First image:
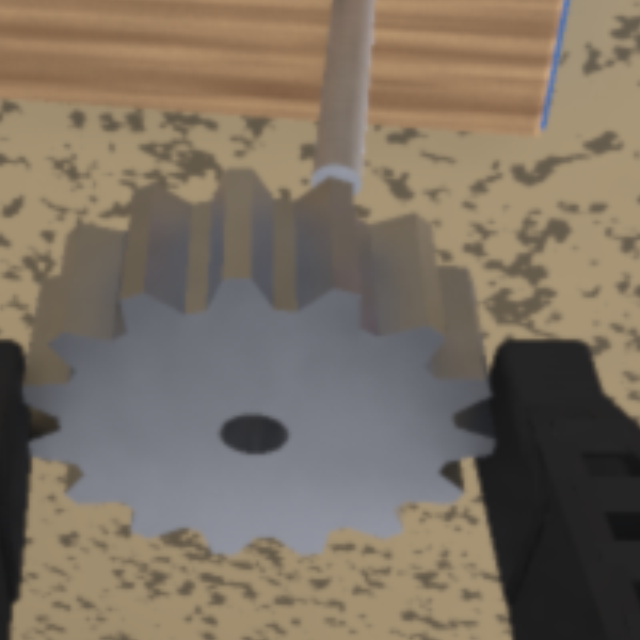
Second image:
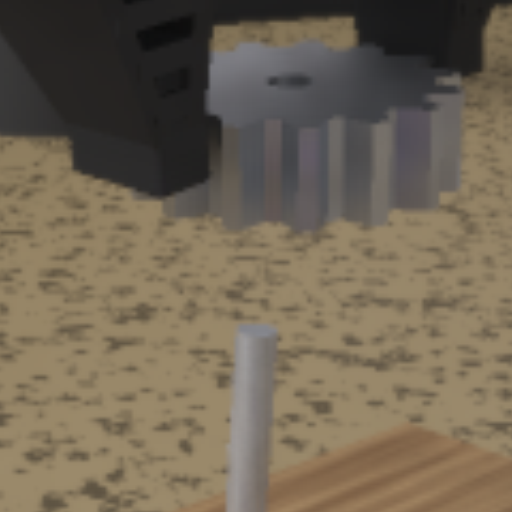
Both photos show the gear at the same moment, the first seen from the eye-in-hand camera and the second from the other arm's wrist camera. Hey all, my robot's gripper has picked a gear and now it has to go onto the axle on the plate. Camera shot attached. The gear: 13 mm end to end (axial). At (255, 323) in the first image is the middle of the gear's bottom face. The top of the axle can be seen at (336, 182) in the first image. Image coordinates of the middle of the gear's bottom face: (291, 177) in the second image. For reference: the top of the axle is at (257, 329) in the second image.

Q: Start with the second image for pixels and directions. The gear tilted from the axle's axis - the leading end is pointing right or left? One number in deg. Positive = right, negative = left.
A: 3.6

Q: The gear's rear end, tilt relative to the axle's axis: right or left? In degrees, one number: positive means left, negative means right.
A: 3.6

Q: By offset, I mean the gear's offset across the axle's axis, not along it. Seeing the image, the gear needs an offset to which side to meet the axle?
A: The left

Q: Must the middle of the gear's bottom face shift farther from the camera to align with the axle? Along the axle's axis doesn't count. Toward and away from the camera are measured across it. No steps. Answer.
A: No

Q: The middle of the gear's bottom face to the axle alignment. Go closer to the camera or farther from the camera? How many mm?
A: 6.0 mm closer

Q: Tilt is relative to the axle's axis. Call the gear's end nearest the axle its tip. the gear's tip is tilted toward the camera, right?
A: no

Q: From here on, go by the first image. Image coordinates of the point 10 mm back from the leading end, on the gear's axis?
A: (254, 410)

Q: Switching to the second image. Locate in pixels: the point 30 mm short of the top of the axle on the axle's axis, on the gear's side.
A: (271, 97)

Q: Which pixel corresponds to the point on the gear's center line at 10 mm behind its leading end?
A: (291, 101)

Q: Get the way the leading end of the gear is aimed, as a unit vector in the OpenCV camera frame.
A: [0.02, 0.93, 0.37]

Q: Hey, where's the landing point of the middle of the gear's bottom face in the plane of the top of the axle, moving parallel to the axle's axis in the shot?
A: (282, 317)

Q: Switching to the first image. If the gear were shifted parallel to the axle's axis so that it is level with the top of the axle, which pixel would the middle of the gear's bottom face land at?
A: (275, 186)

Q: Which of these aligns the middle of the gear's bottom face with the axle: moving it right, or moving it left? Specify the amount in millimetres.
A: 6.5 mm right

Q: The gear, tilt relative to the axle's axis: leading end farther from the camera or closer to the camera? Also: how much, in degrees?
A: 0.9° farther

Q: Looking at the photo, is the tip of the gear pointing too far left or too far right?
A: It's pointing too far left.

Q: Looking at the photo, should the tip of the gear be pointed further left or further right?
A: It should be pointed further right.
